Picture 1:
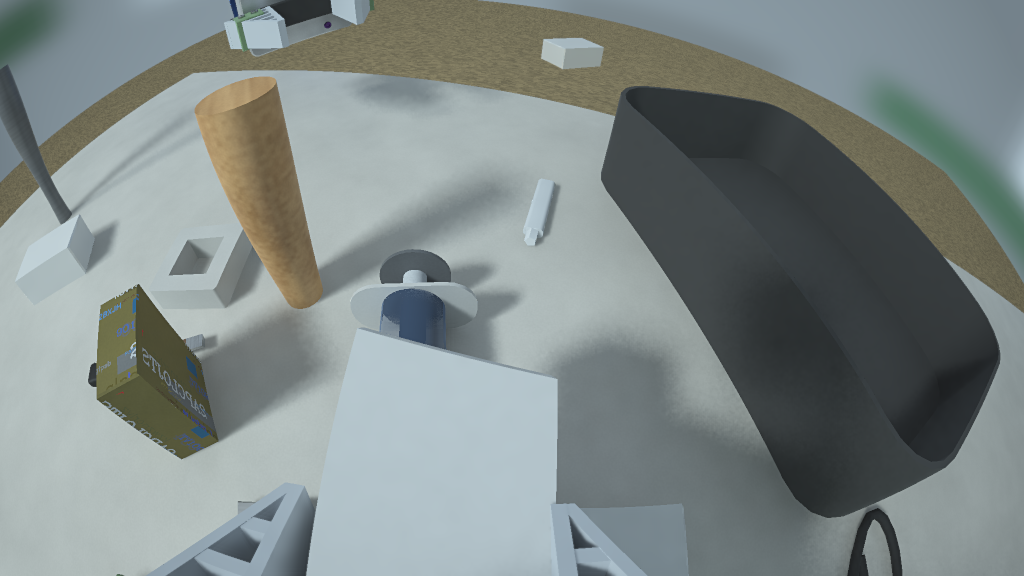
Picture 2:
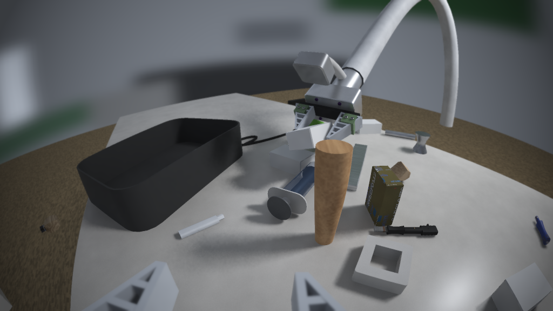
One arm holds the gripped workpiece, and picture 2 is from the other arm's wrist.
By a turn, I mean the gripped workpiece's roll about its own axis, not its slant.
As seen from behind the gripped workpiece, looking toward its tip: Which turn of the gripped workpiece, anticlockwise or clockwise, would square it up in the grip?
Anticlockwise

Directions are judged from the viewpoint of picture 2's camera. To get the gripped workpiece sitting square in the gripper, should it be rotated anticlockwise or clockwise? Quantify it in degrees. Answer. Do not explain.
23° clockwise
